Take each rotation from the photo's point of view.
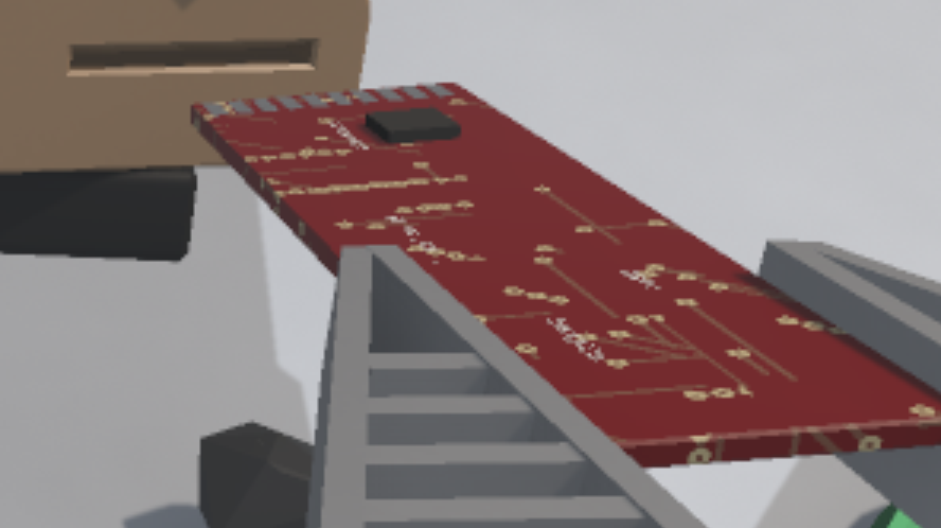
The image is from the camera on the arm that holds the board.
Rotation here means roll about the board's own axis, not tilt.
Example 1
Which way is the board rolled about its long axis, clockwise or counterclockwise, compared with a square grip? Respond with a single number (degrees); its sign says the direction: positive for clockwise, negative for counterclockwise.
-5
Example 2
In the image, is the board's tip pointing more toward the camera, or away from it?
Away
